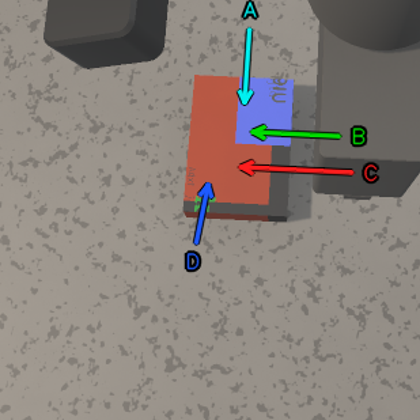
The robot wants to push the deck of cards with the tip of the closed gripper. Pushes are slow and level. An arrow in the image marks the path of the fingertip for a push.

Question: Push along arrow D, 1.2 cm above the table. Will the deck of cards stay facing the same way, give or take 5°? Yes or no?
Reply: No

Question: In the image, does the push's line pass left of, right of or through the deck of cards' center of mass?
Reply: Left of it

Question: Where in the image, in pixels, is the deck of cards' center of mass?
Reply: (240, 148)

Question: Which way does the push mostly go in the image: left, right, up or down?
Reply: up

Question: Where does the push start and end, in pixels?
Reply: From (196, 242) to (208, 184)
